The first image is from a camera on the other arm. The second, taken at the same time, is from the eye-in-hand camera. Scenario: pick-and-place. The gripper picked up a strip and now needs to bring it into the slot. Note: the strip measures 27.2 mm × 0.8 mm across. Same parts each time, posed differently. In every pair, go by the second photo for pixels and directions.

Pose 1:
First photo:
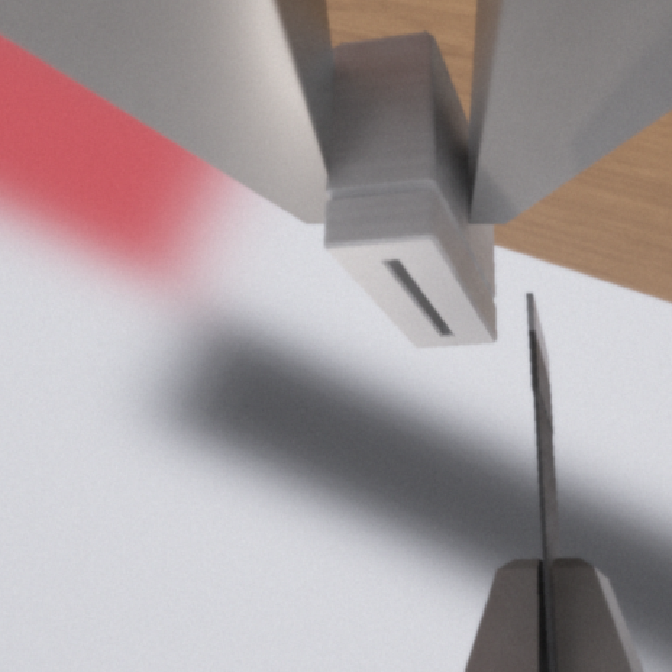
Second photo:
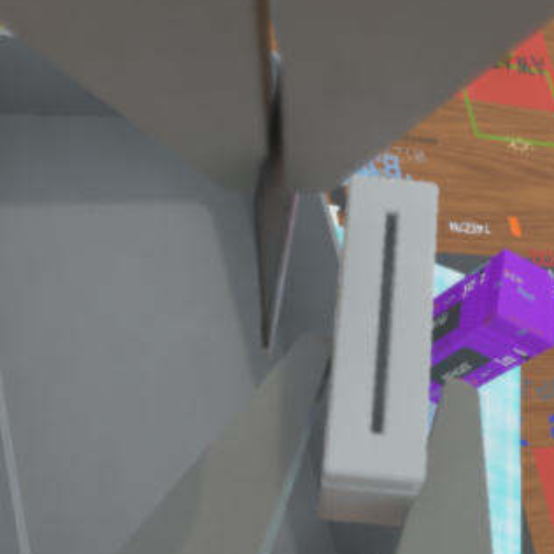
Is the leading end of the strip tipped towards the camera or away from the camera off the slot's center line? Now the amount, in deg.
Towards, 1°
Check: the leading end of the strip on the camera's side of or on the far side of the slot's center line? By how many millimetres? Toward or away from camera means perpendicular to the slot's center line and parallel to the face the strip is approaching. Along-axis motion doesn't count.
Far side, 6 mm
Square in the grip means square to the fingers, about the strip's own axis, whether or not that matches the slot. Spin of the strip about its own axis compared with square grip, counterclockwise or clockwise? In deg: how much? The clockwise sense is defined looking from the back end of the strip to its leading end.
Clockwise, 8°

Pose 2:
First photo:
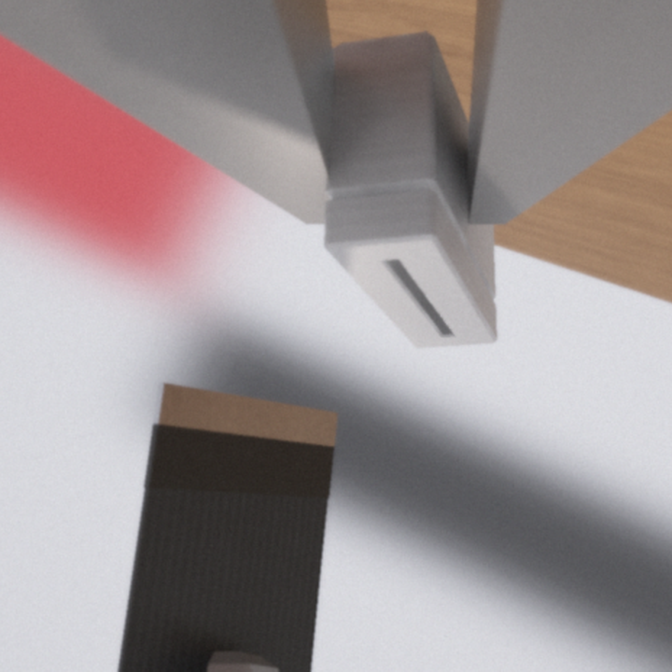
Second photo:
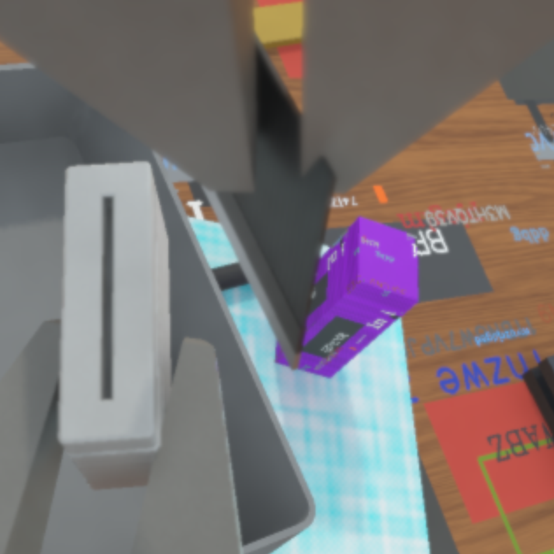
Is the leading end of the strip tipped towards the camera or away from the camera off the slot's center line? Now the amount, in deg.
Towards, 5°
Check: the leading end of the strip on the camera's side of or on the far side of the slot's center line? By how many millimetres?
Camera's side, 7 mm
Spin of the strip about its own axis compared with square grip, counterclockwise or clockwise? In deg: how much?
Counterclockwise, 26°

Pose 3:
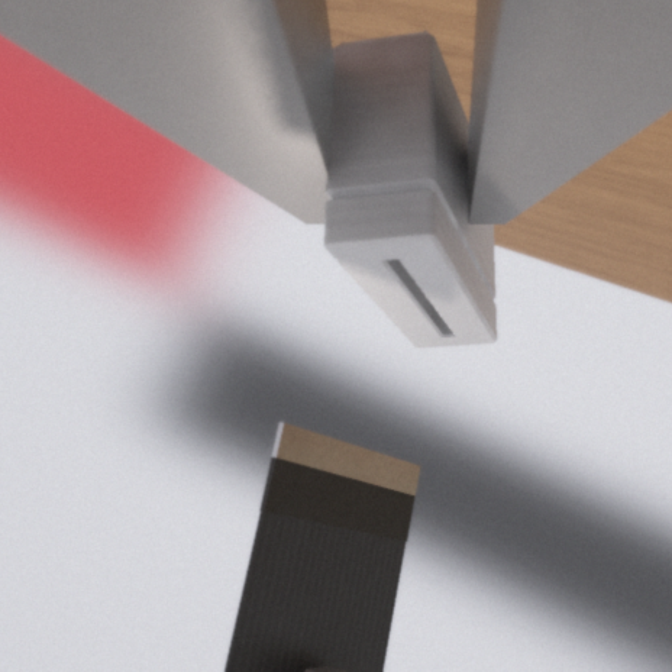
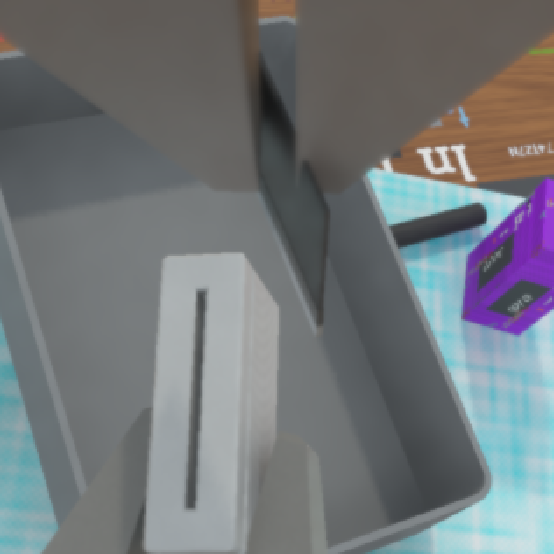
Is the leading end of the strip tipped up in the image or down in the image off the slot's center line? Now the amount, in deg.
Down, 1°
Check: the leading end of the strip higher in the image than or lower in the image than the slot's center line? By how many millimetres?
Higher, 16 mm
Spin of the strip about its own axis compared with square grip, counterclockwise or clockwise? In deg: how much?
Counterclockwise, 22°
